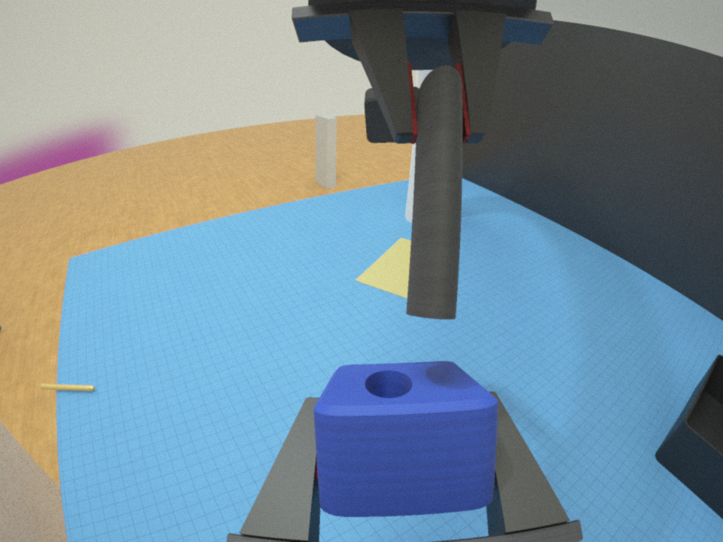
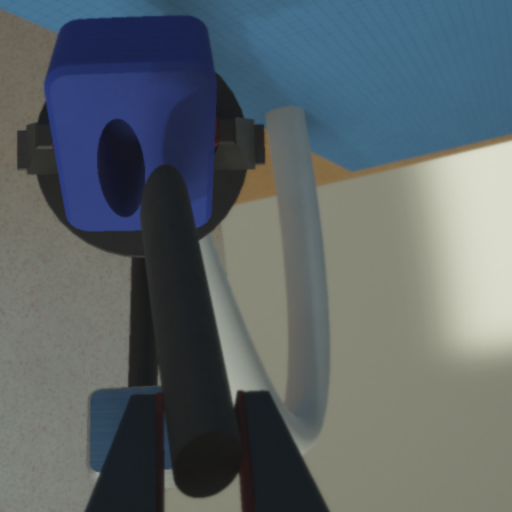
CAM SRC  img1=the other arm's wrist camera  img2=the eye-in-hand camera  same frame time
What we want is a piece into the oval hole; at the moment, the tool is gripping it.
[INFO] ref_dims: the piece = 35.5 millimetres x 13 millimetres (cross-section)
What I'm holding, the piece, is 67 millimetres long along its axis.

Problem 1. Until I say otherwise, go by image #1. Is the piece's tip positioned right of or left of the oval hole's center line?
Right

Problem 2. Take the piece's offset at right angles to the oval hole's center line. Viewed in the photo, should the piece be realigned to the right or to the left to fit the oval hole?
Left

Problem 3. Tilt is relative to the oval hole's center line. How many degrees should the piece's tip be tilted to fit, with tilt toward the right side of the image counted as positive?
6°

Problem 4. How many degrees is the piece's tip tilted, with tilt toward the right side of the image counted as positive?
-6°

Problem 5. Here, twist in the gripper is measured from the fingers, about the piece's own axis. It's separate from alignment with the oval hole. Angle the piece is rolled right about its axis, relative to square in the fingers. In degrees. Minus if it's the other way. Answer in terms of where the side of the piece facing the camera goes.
0

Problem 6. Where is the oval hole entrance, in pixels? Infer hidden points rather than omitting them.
(388, 382)

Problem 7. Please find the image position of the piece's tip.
(429, 315)

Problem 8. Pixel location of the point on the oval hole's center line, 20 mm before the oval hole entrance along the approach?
(386, 311)

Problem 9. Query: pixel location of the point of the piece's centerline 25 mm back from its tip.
(435, 226)

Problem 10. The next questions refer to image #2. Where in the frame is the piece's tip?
(165, 218)

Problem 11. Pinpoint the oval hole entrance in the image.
(121, 171)

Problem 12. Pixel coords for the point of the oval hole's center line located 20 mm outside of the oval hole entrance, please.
(118, 222)

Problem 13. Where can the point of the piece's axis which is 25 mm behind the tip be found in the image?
(178, 295)

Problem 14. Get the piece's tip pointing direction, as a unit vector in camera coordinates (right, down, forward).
[-0.10, -0.66, 0.74]

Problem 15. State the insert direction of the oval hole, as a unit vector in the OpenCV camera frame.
[0.01, -0.67, 0.75]

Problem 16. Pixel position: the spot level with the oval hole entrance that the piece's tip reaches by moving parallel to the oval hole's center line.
(164, 171)

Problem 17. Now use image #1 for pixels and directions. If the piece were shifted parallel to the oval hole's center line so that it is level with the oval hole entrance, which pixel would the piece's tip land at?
(431, 380)

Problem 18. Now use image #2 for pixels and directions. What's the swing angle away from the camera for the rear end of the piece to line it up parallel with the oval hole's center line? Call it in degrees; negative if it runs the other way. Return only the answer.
0
